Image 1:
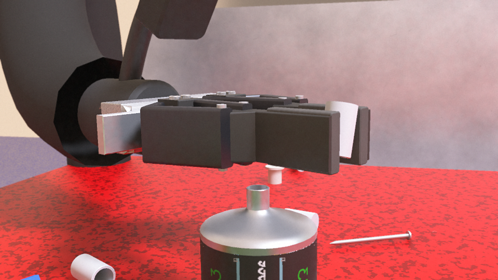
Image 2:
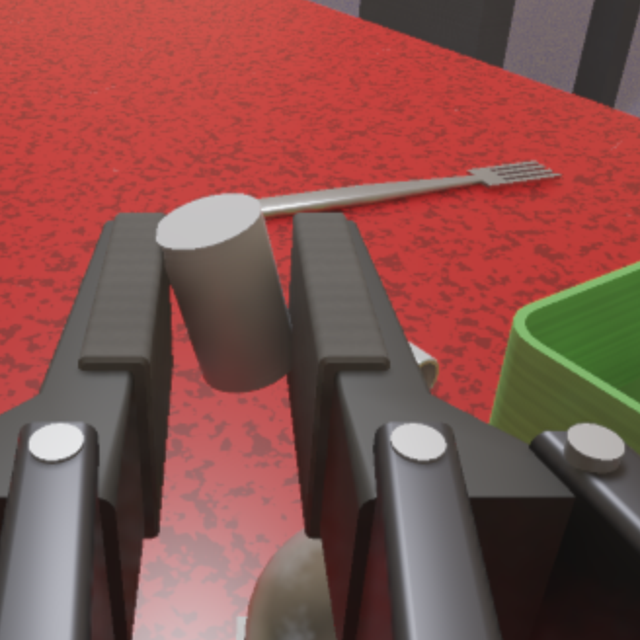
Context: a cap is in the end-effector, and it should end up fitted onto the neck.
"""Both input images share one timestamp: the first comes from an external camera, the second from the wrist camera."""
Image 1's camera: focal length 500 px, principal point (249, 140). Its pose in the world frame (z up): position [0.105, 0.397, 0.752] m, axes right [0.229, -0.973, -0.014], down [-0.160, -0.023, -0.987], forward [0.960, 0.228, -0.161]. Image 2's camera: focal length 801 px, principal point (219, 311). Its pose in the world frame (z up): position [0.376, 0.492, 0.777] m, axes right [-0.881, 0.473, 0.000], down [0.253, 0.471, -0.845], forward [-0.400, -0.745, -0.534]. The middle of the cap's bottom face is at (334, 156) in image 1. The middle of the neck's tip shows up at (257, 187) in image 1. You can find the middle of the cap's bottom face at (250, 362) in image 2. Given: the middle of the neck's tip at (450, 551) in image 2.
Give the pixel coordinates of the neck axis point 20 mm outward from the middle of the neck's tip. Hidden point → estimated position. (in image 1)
(257, 143)
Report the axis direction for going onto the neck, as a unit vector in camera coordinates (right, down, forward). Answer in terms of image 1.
[0.01, 0.99, 0.16]
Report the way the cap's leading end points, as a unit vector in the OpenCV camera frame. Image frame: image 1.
[-0.15, 0.99, -0.04]
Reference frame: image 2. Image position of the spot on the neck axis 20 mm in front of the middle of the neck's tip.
(476, 432)
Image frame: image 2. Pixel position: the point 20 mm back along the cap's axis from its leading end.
(214, 244)
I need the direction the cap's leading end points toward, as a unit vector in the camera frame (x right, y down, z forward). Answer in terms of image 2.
[0.26, 0.81, 0.52]
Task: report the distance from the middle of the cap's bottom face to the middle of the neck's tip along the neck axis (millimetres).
13 mm
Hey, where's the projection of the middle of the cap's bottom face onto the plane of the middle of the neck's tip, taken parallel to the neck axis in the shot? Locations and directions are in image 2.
(248, 431)
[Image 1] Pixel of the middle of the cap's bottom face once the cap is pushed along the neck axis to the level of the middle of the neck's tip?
(333, 184)
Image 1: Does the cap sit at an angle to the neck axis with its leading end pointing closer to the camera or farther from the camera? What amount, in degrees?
closer, 12°
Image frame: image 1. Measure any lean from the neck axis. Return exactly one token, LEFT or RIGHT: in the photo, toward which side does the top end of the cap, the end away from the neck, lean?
RIGHT
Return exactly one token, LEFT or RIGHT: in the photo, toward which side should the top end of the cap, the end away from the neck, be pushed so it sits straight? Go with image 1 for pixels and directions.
LEFT
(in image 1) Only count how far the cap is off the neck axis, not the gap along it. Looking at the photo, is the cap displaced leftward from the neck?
No
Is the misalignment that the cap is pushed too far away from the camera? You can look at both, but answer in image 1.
Yes
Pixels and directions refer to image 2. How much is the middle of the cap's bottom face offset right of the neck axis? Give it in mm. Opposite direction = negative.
-30
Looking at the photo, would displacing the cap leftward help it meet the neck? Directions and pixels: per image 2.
No
